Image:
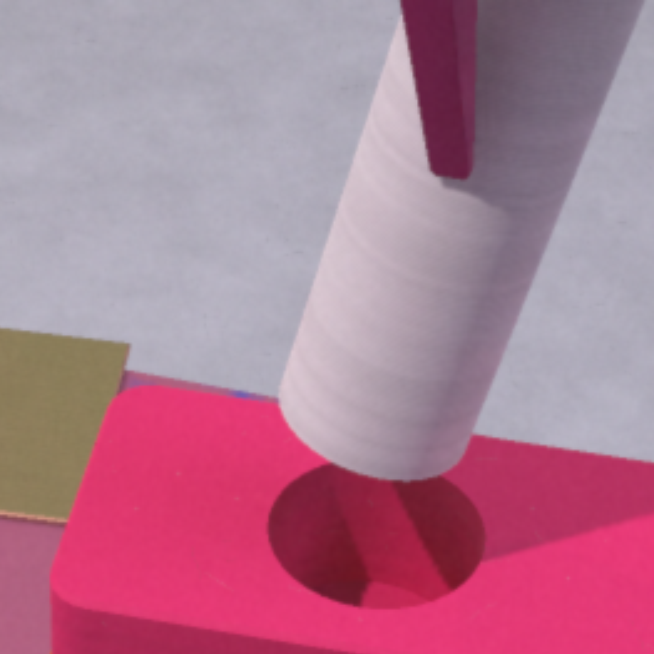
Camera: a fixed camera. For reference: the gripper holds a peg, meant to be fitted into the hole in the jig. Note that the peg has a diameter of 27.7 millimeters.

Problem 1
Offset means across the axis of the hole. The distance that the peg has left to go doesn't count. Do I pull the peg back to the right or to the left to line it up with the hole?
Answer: right
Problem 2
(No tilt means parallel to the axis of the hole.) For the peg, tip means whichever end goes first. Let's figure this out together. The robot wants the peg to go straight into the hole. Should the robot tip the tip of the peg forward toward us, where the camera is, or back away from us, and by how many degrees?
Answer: Back away from us, 4.5 degrees.
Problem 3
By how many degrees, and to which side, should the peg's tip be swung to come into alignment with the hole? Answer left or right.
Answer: 11.6 degrees, right
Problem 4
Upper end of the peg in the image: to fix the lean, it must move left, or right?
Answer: left
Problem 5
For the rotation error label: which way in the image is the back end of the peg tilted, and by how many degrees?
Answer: Right, 11.6°
